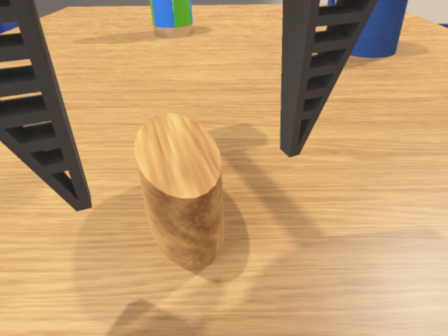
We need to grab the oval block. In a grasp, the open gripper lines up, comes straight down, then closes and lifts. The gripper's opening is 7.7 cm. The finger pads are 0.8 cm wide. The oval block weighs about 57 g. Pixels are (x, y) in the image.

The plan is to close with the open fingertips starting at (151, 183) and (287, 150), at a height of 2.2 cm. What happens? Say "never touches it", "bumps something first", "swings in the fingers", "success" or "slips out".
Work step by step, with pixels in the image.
Way in: a finger hits the oval block at (136, 160).
Answer: bumps something first
